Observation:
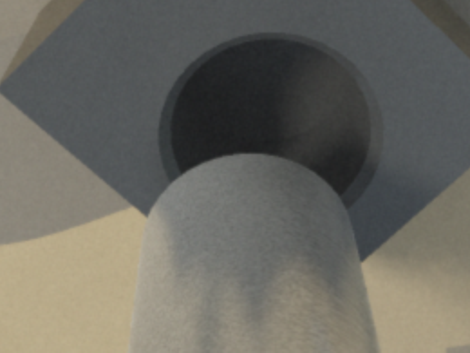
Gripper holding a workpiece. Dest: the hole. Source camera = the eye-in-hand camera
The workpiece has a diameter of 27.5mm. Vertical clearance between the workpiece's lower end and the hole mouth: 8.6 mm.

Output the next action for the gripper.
Move the workpiece 3.6 mm right and 10.1 mm toward the camera. Then push it straight in.
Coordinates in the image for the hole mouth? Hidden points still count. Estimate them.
[271, 138]
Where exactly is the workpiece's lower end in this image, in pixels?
[247, 240]
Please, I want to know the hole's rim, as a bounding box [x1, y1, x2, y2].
[170, 43, 371, 227]
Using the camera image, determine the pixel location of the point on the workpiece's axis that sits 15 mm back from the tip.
[251, 315]
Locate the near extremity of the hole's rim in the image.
[268, 43]
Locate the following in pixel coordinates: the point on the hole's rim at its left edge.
[169, 141]
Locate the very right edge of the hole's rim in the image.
[372, 134]
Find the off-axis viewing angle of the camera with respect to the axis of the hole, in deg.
27.2
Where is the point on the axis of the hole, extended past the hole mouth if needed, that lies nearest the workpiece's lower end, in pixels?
[273, 169]
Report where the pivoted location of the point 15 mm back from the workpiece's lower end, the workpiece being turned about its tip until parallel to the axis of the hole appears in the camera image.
[248, 314]
